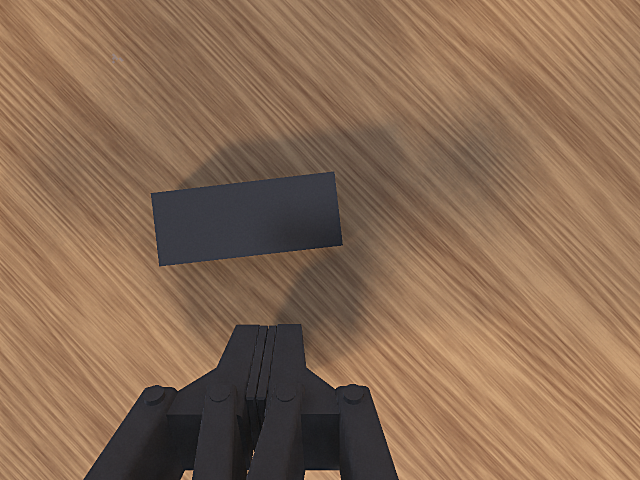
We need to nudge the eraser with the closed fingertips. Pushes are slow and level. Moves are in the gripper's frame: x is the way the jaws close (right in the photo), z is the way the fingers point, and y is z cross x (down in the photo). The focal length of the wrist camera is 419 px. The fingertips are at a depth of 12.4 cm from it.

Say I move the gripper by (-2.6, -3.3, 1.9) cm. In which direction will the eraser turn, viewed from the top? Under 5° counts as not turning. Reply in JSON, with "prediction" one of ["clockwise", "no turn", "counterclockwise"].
{"prediction": "clockwise"}

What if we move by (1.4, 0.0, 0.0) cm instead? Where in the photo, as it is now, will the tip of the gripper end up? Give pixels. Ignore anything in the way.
(319, 351)

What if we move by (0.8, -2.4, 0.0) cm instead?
(293, 283)
